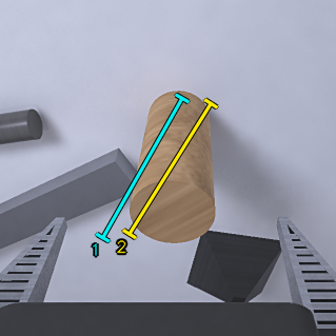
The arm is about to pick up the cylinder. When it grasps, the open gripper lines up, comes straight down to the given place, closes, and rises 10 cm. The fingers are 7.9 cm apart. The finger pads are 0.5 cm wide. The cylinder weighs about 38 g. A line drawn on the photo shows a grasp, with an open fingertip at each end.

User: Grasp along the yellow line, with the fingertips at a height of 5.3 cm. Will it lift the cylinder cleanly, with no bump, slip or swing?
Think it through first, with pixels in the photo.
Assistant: Open fingertips: (129, 233) and (210, 103)
Way in: clear.
The fingers overlap it by 2.1 cm from their tips.
Width at the pads: 3.2 cm
Once gripped, the pads press on it head-on.
Weight: about 38 g
Center of mass: (176, 158), 0.4 cm horizontally from the middle of where it's gripped
The pads can hold that.
Answer: Yes.
